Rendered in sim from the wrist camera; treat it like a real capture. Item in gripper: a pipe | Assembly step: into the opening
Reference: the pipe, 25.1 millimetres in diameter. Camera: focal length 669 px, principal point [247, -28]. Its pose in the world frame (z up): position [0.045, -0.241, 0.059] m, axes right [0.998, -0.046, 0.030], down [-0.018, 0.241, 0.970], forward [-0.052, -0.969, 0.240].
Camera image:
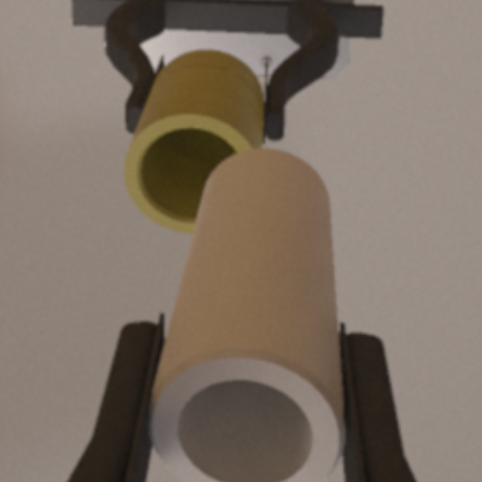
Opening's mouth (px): [192, 176]
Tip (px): [266, 205]
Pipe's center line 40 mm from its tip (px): [250, 375]
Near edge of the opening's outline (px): [197, 130]
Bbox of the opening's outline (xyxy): [140, 129, 243, 220]
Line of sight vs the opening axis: 35 deg
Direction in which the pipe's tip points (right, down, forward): [0.08, -0.25, 0.96]
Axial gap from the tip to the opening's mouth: 2.8 cm
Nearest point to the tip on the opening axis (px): [174, 257]
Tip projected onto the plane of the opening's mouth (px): [268, 131]
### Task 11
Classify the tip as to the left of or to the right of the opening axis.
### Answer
Right
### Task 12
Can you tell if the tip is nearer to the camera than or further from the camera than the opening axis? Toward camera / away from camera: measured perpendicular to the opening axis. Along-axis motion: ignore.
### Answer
Nearer
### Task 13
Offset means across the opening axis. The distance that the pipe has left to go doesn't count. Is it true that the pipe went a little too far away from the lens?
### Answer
No
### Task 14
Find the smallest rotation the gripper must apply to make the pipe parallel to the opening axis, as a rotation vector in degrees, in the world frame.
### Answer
[2, 0, -2]
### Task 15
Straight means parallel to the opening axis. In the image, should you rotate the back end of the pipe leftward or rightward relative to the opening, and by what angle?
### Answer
Rightward, 2°
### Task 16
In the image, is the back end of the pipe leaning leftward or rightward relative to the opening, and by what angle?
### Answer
Leftward, 2°
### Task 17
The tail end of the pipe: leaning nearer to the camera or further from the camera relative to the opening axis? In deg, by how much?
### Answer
Nearer, 2 deg
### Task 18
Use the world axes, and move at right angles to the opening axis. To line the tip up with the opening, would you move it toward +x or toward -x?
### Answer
-x
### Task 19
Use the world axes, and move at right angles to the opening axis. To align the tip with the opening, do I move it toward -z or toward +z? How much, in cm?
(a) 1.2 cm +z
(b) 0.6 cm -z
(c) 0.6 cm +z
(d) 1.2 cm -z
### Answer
a
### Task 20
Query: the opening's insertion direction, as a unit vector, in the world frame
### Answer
[0.00, -1.00, -0.05]
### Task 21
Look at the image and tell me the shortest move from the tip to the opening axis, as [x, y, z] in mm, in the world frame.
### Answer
[-18.8, -0.6, 12.2]
